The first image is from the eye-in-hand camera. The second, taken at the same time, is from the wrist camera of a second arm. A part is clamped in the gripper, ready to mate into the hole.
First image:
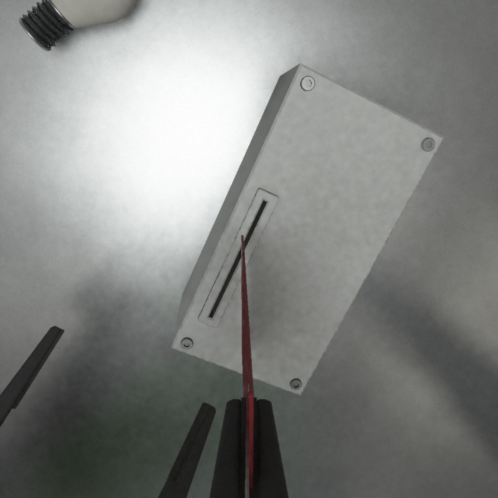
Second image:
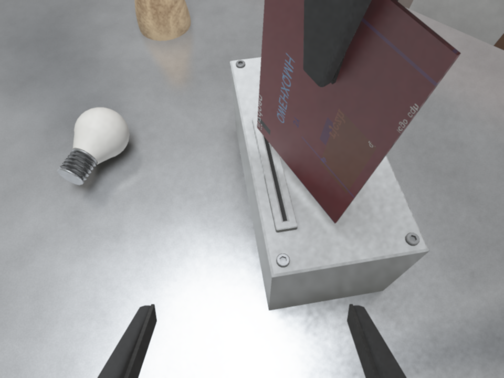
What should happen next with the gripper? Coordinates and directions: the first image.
Tilt the part's back end 6° toward the viewer, pivoting on its tip. Turn it 25° clockwise, as seen from its back end. Shift the part 1 mm to the left and 12 mm toward the viewer. Then push it straight in.
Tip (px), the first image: x=242, y=298
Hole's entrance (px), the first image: x=236, y=261
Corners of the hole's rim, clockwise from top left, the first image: x=262, y=201, x=267, y=203, x=212, y=318, x=208, y=316
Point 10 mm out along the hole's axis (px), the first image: x=237, y=270
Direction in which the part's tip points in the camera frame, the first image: [-0.03, -0.40, 0.92]
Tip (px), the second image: x=294, y=172
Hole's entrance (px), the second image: x=272, y=166
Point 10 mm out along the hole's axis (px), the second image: x=273, y=153
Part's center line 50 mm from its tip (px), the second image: x=317, y=91
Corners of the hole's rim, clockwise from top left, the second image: x=260, y=122, x=264, y=122, x=287, y=219, x=283, y=219
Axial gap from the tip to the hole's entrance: 9 mm
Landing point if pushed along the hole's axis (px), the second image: x=292, y=183
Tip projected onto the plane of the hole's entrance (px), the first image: x=241, y=289
